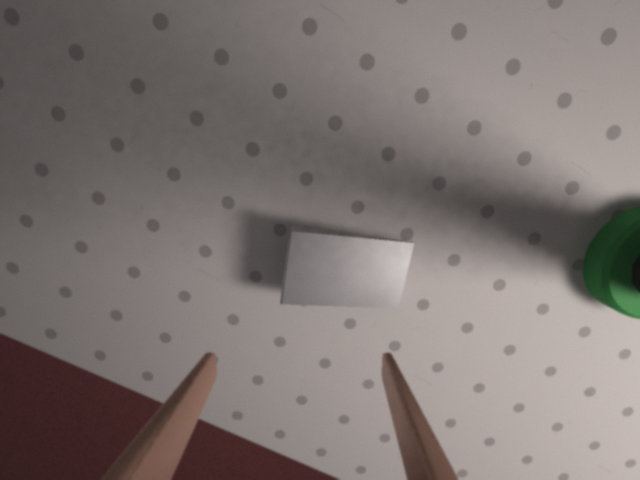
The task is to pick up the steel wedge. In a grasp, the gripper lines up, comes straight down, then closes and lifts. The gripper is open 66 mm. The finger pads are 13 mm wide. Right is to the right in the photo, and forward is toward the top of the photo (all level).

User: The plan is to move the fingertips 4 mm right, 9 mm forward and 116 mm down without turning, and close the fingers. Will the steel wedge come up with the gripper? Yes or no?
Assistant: No

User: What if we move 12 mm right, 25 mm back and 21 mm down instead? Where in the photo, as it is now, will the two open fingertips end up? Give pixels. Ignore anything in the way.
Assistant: [259, 381] and [395, 381]

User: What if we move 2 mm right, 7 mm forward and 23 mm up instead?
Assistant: [194, 392] and [403, 393]

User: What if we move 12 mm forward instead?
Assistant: [213, 337] and [383, 337]

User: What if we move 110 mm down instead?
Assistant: [266, 269] and [354, 269]

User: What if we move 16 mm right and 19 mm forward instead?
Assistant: [254, 321] and [427, 321]

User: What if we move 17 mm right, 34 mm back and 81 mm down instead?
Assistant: [285, 330] and [381, 330]

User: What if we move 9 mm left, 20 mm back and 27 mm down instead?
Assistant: [221, 362] and [352, 362]
